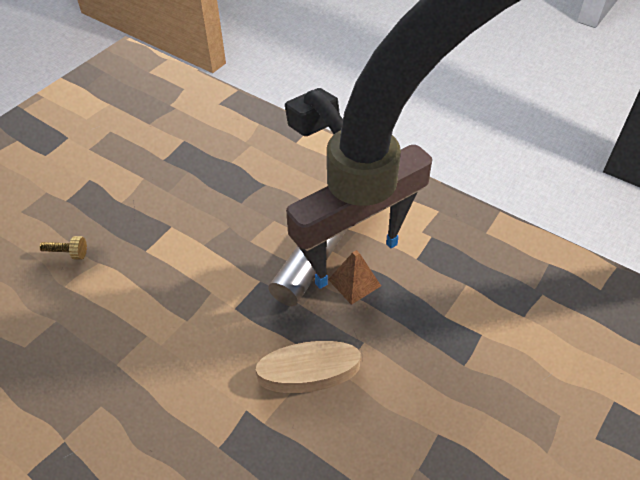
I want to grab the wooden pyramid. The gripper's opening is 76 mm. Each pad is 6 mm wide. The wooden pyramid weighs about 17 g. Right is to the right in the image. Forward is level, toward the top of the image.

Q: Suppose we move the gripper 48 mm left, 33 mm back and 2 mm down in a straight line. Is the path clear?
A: No
